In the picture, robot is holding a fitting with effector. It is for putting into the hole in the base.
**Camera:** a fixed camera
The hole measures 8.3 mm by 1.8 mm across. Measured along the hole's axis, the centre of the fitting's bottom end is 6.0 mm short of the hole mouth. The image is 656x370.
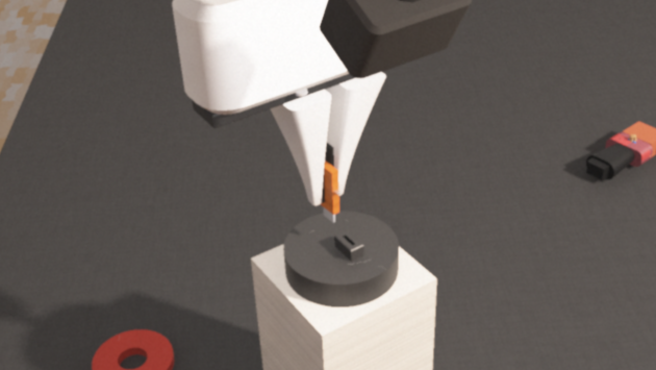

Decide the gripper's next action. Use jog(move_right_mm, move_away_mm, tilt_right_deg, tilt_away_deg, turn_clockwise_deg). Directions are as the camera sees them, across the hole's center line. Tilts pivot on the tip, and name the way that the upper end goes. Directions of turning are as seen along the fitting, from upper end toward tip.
jog(8.5, -8.7, 0, 0, 4)
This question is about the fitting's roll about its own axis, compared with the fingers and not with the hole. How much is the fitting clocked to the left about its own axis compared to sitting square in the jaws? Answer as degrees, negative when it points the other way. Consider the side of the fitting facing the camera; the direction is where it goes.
-4
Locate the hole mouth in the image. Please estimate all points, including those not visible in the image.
[348, 240]
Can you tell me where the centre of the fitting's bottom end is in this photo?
[329, 218]
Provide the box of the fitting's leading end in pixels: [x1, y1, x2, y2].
[323, 214, 335, 222]
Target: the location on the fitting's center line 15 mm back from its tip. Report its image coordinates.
[328, 191]
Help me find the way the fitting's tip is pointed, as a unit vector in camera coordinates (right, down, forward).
[0.05, 0.81, 0.58]
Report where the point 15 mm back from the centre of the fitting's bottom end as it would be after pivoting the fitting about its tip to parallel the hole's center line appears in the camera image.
[328, 191]
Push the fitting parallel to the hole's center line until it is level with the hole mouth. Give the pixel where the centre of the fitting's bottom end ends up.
[329, 228]
